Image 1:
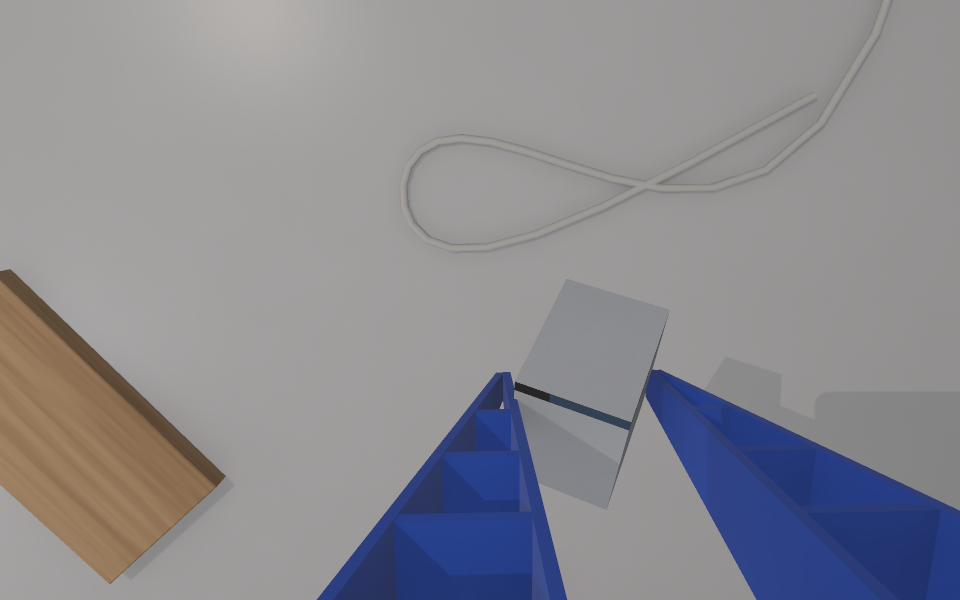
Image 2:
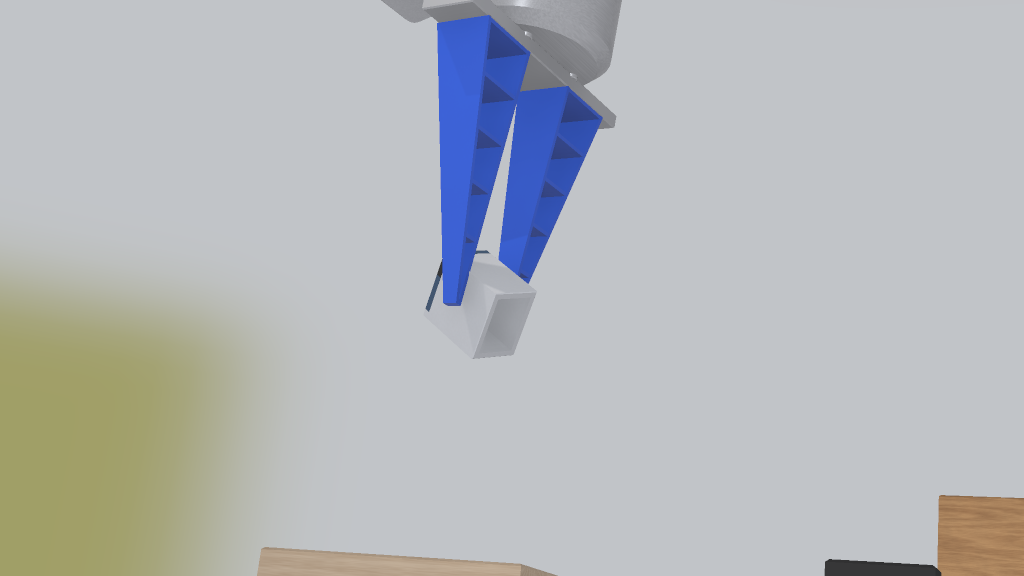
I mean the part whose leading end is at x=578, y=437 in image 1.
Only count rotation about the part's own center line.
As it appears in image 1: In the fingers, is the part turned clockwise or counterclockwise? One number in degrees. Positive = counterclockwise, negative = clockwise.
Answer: -25

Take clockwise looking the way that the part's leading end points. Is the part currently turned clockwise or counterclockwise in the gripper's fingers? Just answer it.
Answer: clockwise
